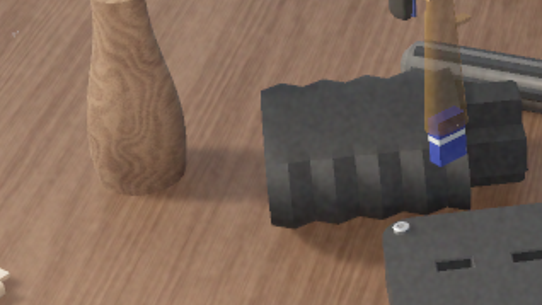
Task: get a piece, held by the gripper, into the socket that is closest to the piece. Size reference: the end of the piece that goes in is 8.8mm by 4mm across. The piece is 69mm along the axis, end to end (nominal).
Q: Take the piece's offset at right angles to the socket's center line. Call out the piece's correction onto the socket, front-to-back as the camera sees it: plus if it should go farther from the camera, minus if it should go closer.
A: -6.6 mm

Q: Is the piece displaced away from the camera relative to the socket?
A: Yes

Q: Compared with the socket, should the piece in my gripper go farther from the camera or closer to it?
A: It should go closer to the camera.

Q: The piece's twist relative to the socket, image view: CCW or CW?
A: CCW
